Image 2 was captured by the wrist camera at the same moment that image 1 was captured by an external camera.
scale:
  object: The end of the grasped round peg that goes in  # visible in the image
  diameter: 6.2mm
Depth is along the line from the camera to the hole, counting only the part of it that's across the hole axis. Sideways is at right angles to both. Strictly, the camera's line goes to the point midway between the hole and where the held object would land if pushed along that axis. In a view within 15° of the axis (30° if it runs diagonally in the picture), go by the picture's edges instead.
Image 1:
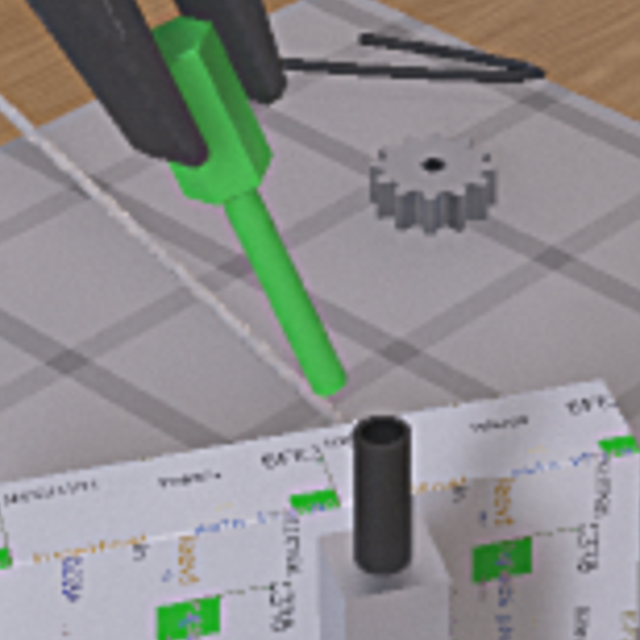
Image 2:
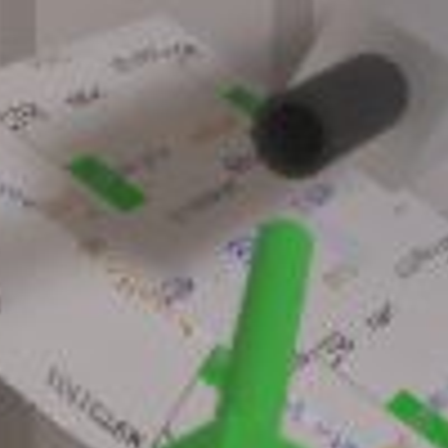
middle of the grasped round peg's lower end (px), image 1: [330, 383]
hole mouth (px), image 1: [382, 432]
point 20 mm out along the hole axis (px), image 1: [380, 330]
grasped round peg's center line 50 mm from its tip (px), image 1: [214, 144]
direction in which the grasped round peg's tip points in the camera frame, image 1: [0.29, 0.82, 0.49]
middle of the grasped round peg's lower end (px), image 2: [284, 245]
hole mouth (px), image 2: [293, 134]
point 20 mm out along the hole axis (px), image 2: [220, 175]
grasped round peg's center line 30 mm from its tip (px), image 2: [251, 401]
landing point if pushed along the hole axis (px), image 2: [301, 233]
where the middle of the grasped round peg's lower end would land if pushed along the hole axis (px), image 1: [330, 409]
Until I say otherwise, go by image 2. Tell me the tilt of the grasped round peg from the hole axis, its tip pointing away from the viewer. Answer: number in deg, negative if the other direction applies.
+6
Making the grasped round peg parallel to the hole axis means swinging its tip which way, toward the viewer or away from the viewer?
toward
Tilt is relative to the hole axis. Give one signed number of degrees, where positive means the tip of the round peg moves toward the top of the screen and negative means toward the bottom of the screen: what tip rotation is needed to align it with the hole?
-19
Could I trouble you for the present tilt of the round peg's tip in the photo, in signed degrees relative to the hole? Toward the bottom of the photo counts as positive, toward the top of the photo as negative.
-19°
